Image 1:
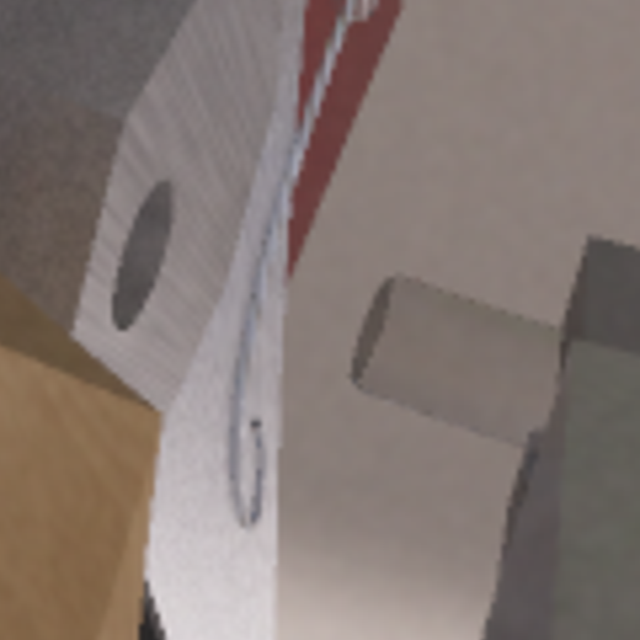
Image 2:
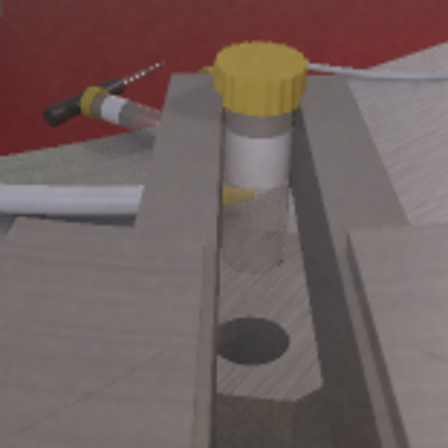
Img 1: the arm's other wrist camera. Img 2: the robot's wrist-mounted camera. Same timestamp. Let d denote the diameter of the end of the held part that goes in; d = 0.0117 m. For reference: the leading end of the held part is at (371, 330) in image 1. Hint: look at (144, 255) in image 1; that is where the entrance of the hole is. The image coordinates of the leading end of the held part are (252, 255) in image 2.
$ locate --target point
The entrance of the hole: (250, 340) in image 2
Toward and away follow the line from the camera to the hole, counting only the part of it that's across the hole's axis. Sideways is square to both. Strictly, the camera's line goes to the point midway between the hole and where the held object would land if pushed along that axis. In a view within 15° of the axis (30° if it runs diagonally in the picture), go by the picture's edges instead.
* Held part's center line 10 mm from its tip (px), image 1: (475, 366)
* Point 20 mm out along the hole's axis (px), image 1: (347, 323)
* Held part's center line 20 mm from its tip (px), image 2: (256, 171)
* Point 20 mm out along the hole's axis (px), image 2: (252, 265)
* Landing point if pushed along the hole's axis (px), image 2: (250, 339)
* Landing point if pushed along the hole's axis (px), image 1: (144, 254)
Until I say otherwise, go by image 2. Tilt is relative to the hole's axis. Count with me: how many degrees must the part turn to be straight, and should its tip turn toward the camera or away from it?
6.4 degrees, toward the camera.
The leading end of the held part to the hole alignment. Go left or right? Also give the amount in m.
0.0000 m
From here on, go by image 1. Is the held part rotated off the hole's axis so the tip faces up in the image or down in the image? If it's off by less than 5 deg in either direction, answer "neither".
neither
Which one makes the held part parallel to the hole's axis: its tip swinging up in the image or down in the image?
Down
